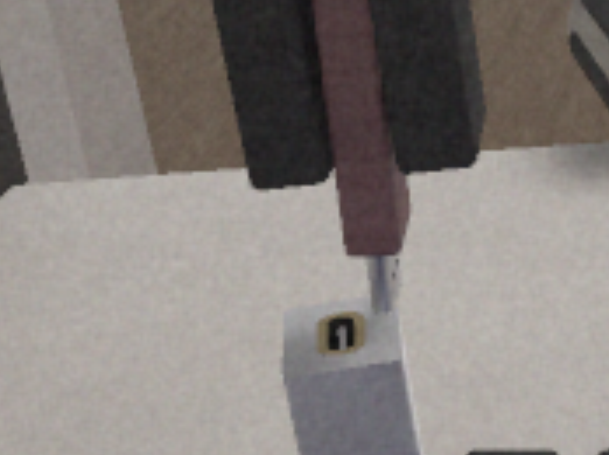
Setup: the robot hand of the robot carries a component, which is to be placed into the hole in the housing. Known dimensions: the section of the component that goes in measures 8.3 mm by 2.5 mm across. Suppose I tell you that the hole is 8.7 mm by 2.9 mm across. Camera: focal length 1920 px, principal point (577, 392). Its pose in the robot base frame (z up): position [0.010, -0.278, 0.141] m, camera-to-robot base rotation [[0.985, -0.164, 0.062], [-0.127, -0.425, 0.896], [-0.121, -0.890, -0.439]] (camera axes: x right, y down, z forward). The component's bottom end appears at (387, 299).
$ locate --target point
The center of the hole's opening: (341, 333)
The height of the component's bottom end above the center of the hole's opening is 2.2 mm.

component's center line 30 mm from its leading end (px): (352, 14)
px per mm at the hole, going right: 9.8
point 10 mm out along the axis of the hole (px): (323, 243)
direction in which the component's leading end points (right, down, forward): [0.07, 0.90, 0.44]
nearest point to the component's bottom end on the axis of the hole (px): (337, 313)
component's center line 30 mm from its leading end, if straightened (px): (336, 16)
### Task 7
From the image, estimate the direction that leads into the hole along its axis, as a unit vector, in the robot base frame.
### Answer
[0.00, 0.00, -1.00]
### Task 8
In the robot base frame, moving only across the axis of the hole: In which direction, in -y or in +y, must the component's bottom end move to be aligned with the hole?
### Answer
-y
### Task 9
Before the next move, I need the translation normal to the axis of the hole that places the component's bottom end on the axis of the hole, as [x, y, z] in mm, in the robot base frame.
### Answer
[-5.3, -1.8, 0.0]
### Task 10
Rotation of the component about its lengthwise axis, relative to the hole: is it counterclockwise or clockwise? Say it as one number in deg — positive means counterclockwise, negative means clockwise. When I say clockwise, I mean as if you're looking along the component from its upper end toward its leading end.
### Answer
-8.1
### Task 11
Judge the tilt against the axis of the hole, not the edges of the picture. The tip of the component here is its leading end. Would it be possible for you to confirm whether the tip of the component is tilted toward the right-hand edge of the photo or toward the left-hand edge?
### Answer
It is tilted toward the left-hand edge.
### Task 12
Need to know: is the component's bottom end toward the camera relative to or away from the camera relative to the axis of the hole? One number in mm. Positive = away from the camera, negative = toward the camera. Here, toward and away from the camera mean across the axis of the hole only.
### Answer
1.5
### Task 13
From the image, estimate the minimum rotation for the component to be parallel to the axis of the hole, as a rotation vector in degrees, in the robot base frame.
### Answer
[0, -3, 0]
